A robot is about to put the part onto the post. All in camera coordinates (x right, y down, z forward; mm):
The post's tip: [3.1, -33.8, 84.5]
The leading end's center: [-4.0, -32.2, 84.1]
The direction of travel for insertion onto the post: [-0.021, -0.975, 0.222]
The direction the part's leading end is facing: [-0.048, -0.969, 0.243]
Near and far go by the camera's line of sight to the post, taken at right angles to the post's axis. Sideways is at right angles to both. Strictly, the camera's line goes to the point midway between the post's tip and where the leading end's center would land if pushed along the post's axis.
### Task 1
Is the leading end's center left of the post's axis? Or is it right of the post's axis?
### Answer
left

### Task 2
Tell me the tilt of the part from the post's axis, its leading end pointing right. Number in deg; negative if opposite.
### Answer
-1.6

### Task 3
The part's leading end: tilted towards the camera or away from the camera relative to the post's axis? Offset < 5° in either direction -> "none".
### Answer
none
